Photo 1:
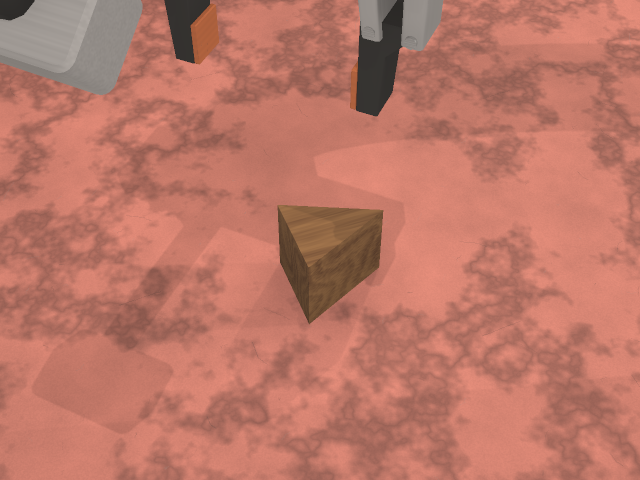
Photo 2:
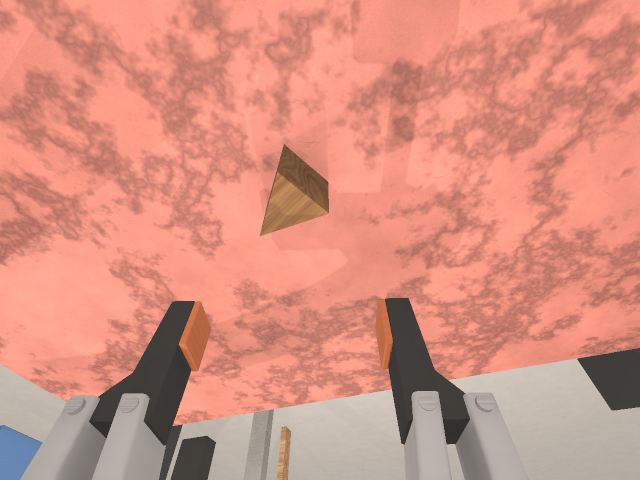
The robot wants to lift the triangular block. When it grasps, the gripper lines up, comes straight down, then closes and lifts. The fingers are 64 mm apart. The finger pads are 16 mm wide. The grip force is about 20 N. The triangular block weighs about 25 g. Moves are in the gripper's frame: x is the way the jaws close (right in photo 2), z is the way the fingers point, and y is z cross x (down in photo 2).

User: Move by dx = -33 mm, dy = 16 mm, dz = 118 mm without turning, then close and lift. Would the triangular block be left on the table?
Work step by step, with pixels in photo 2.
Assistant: Open fingertips: [212, 194] and [304, 192]
Their height above the table: 23 mm
Way in: a finger hits the triangular block at [305, 197].
Answer: Yes.

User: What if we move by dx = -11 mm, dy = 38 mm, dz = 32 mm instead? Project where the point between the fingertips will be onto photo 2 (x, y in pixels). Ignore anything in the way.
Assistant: [281, 311]

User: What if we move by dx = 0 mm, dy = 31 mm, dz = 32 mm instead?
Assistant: [300, 303]

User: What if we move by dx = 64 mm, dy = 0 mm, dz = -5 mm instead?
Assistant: [466, 323]

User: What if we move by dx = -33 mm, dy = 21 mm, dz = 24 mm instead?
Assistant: [229, 302]

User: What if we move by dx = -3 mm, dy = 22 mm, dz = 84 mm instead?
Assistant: [298, 228]

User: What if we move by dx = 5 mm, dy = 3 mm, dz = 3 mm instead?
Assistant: [306, 311]

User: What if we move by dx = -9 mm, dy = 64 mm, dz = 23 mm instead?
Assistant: [286, 355]

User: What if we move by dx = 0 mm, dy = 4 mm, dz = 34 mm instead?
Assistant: [297, 262]
